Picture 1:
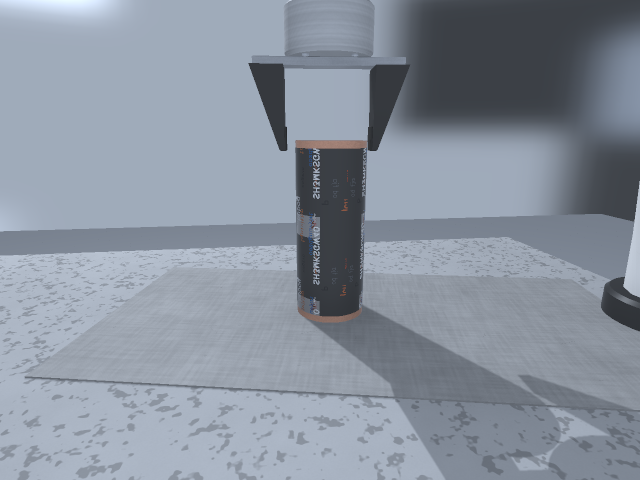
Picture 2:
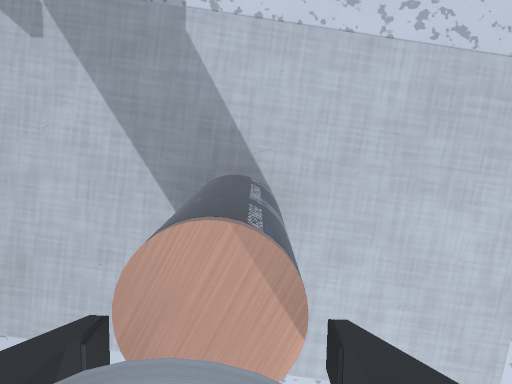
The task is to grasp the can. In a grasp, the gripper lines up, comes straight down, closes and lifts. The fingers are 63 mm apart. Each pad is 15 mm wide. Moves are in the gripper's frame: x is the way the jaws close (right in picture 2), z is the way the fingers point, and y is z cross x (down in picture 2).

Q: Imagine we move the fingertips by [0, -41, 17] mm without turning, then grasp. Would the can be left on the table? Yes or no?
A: Yes
